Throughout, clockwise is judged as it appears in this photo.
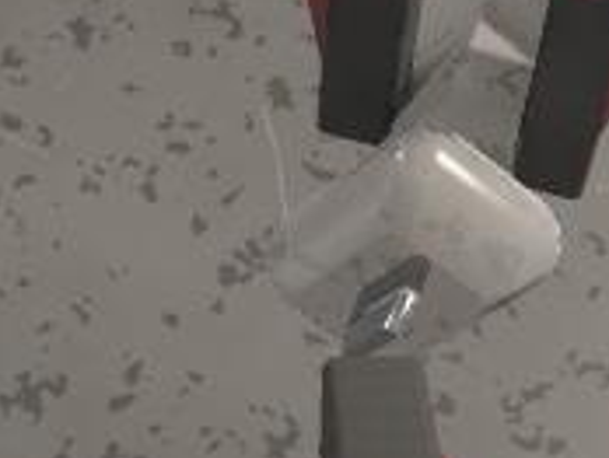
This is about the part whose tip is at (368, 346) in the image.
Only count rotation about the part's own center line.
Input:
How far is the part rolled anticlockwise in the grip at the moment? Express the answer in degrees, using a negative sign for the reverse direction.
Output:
-32

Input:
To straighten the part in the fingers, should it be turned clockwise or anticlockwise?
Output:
anticlockwise
